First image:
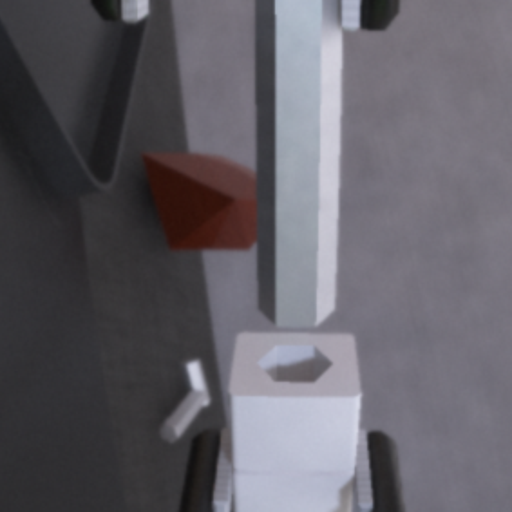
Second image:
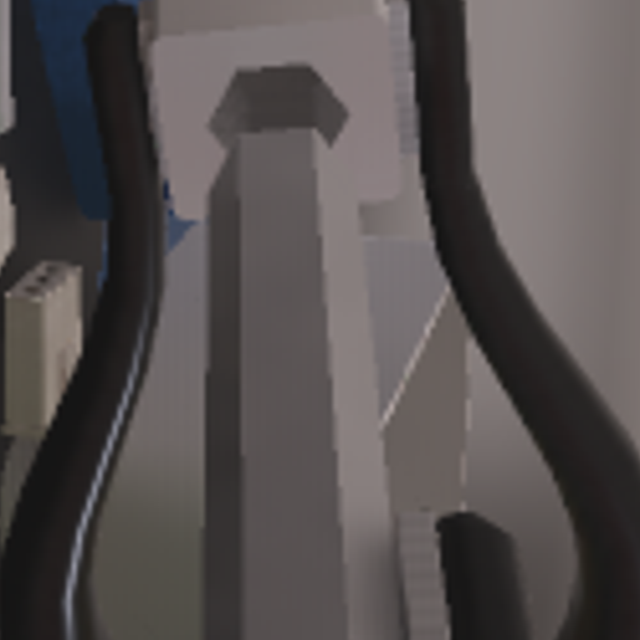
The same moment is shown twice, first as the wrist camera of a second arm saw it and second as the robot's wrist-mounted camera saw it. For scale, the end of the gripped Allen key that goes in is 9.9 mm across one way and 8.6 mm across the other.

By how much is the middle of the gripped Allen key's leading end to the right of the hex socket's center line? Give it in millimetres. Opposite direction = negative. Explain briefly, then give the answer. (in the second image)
Tip at (281, 179), hex socket at (278, 120)
Gap along the axis ≈ 7.9 mm
Pushed straight in, it lands at (278, 121)
Its miss has a component of 0.4 px to the right
Scale that way ≈ 14.18 px/mm
Offset = 0.4 / 14.18 = 0.0 mm
Final answer: 0.0
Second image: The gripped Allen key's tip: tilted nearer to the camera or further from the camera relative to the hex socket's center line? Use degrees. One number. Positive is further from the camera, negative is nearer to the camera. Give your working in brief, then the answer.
If it were straight, the gripped Allen key would be seen about 32° from end-on
It's seen about 32° from end-on
Its rear end leans 32 - 32 = 0°
Final answer: 0
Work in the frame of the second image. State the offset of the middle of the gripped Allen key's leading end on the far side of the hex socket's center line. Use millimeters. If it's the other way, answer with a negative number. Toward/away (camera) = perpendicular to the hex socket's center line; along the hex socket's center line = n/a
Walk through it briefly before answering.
The second image: tip at (281, 179), hex socket at (278, 120)
The first image: tip at (296, 313), hex socket at (295, 363)
Let g be the gap along the axis, d the offset away from the second image's camera, and s the offset to the right in the second image
s ≈ 0.0 mm
In the second image it looks 4.0 mm out along the axis: 0.5 g + 0.86 d = 4.0
In the first image it looks 6.5 mm out along the axis: 0.82 g - 0.57 d - 0.03 s = 6.5
Solving: g = 7.9 mm, d = 0.0 mm
Final answer: 0.0
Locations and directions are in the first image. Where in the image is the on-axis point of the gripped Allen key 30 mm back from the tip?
(298, 85)
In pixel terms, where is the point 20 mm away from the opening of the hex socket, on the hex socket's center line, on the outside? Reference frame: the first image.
(296, 228)
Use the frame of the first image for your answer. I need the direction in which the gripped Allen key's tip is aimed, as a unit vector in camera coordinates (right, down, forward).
[0.00, 0.97, 0.25]
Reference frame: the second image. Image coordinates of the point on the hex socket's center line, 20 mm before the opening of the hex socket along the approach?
(285, 280)
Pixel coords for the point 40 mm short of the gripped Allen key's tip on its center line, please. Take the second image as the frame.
(298, 584)
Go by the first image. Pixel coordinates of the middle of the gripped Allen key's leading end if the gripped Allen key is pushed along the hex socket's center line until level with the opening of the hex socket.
(295, 363)
